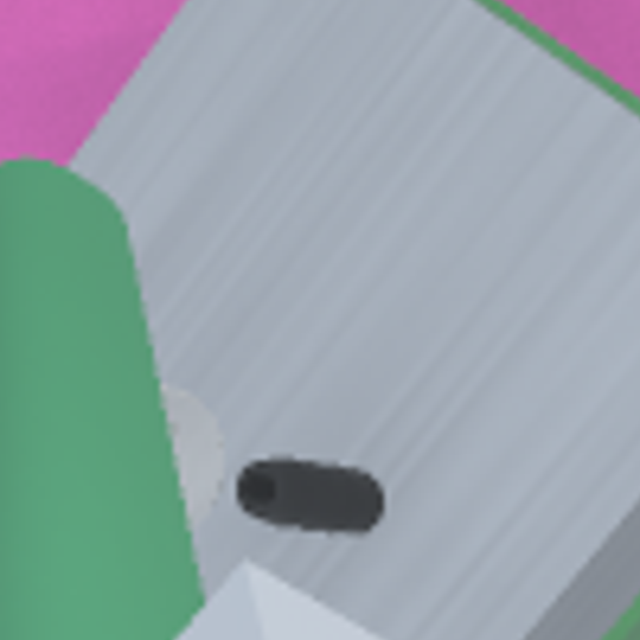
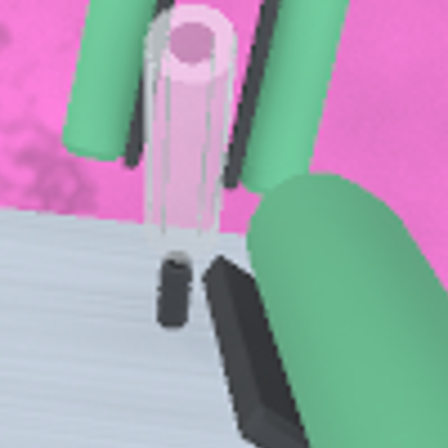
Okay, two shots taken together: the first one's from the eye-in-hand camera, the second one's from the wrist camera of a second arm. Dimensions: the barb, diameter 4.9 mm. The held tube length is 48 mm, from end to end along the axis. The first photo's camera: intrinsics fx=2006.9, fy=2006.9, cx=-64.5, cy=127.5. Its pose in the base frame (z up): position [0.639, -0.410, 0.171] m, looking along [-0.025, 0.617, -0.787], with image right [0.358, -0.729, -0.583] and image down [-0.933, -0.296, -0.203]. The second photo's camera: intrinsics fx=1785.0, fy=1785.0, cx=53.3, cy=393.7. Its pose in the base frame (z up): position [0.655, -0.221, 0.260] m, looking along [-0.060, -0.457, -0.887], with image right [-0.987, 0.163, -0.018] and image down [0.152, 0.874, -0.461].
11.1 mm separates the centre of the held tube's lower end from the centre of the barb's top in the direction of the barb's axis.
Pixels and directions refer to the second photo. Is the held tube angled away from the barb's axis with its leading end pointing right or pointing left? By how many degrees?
Right, 1°
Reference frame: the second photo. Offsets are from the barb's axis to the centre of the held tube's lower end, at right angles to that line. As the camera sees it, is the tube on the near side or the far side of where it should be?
the near side
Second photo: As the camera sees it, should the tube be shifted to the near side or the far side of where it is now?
the far side
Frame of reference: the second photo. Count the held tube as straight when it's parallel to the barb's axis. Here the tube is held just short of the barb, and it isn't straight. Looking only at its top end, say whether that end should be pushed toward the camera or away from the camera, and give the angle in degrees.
Away from the camera, 8°
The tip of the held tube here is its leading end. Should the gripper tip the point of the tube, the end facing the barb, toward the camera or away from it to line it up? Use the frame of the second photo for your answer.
Toward the camera
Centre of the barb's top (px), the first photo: [260, 489]
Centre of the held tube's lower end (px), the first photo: [162, 465]
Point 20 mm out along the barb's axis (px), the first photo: [108, 469]
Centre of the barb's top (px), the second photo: [177, 261]
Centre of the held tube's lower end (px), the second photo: [181, 228]
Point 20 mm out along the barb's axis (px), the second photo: [183, 181]
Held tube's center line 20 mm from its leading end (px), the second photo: [185, 159]
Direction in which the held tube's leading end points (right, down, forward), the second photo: [0.04, 0.34, 0.94]
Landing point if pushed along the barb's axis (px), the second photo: [177, 271]
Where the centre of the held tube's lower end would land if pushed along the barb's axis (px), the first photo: [242, 477]
